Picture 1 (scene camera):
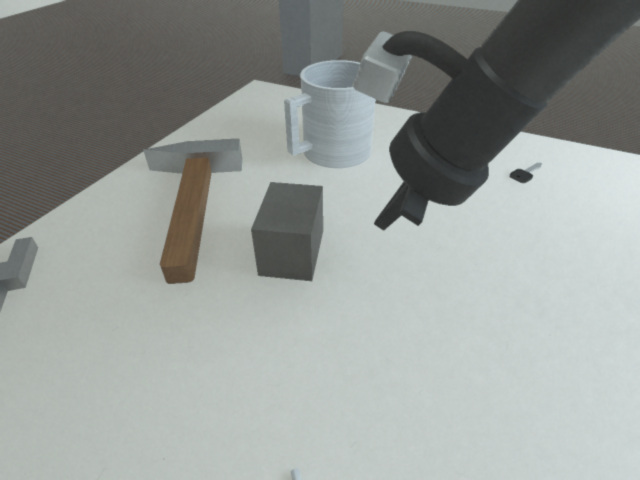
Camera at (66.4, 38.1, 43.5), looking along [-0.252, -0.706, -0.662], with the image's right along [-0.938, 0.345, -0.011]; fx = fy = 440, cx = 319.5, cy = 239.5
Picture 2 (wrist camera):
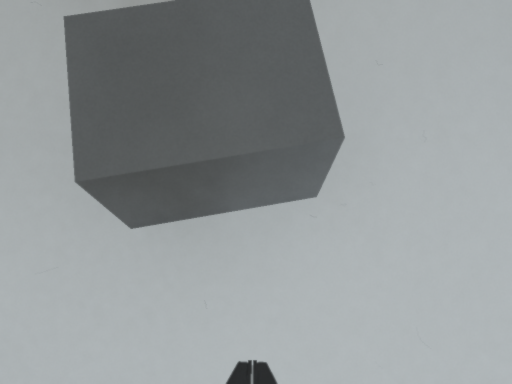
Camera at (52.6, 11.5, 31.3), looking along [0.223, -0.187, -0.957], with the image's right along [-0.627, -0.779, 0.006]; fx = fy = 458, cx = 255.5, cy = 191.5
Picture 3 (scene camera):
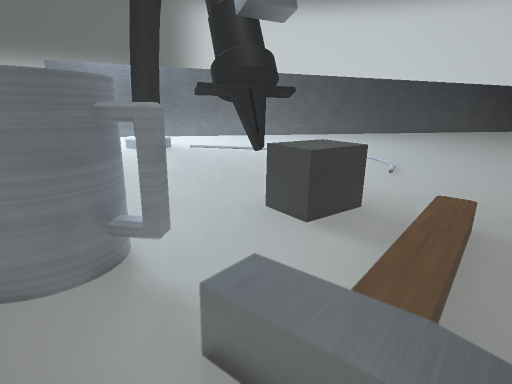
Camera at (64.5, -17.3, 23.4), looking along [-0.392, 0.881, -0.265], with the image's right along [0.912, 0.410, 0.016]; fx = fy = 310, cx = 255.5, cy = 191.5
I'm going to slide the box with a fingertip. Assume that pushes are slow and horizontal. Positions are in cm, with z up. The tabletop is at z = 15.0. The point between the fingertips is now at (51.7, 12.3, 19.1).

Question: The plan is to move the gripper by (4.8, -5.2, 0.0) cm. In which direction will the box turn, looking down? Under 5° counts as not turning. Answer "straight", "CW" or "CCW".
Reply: CCW
